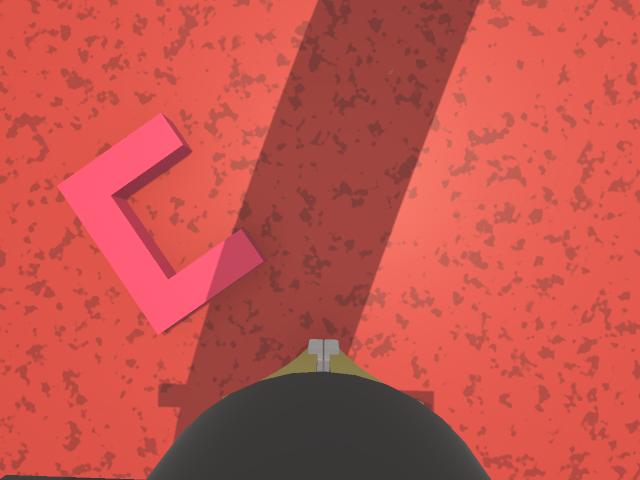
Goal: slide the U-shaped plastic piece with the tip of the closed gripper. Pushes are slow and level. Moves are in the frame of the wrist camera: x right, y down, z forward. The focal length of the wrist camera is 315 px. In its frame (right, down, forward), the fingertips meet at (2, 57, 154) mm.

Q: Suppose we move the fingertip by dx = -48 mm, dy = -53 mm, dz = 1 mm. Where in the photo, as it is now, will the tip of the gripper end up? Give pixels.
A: (226, 249)

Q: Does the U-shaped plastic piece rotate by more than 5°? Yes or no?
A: Yes

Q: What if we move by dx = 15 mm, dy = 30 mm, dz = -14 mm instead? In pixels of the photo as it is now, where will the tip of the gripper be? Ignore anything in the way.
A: (357, 436)
